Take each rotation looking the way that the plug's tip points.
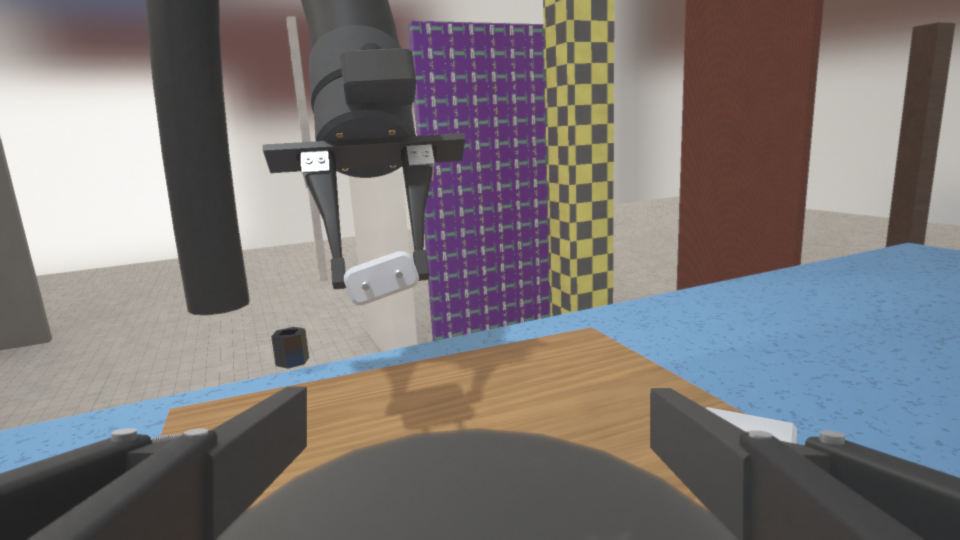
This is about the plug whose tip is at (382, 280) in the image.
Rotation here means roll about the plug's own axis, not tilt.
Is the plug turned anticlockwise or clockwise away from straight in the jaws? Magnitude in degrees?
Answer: clockwise, 14°
